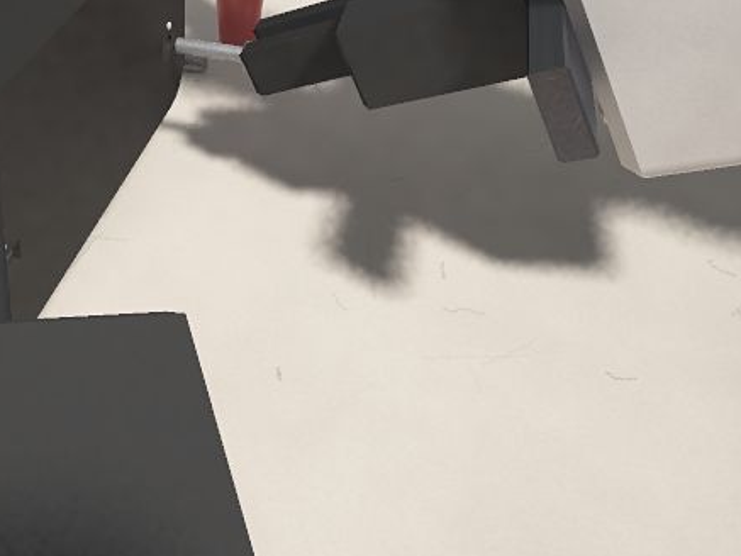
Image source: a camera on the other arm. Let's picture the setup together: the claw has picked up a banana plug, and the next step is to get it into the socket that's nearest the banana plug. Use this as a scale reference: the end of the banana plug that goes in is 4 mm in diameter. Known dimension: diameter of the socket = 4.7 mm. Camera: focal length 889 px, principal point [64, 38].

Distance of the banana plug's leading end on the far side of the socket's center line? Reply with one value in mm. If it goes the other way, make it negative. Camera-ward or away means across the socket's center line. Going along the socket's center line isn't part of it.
-0.3

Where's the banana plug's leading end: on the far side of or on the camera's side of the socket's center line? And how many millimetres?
Camera's side, 0.3 mm
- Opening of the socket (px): [168, 43]
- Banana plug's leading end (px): [175, 44]
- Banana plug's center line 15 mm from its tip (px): [233, 53]
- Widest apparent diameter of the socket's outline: 18 px
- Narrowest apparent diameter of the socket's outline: 5 px
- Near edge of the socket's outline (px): [165, 43]
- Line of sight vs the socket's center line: 73°
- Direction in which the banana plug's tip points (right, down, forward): [-0.90, -0.14, 0.41]
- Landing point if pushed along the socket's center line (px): [168, 43]
